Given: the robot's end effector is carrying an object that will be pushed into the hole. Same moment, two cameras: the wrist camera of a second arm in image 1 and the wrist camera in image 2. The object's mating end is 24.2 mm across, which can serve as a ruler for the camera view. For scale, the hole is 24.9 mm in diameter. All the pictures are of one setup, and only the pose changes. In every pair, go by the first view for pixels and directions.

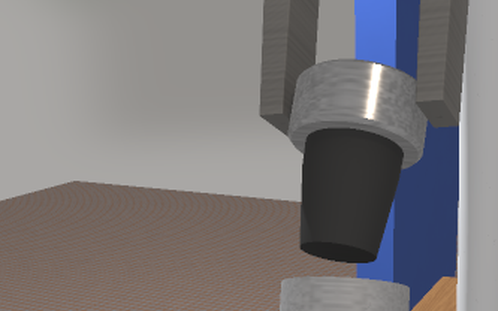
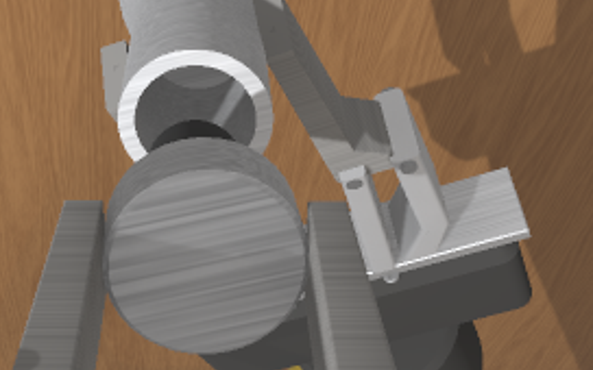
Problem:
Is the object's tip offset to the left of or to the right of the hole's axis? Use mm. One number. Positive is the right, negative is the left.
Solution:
-2.3
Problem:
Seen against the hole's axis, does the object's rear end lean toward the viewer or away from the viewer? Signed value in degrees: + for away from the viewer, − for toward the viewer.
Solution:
4
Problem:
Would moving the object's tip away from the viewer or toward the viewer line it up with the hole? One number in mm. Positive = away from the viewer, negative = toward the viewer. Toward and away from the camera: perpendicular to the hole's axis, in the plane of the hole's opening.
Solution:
5.5
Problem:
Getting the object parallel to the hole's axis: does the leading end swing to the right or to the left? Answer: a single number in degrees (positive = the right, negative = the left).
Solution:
6
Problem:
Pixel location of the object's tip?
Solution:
(337, 253)
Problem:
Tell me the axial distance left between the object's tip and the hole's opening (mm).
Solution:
7.1

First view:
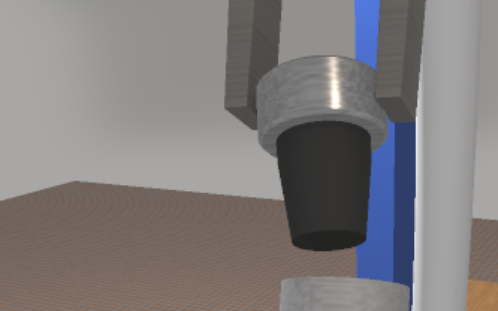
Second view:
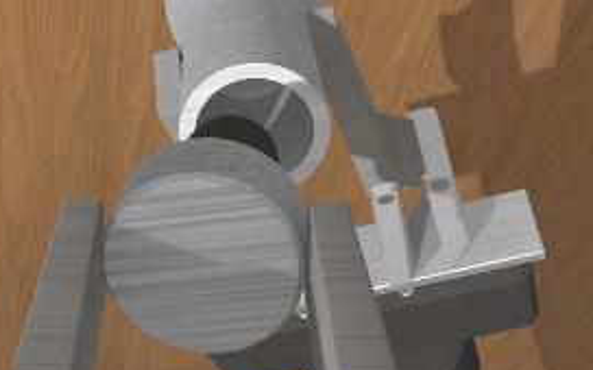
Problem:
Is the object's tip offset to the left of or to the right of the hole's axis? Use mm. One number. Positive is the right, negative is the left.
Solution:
-4.7
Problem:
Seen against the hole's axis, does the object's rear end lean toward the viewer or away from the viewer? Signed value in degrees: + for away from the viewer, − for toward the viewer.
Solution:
6
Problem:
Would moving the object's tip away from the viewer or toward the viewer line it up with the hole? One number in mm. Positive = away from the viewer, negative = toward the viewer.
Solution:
-1.6
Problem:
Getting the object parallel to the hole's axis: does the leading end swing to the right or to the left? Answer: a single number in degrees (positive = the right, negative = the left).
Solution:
-6
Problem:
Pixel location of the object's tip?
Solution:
(329, 241)
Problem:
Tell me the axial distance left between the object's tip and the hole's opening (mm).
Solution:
11.2
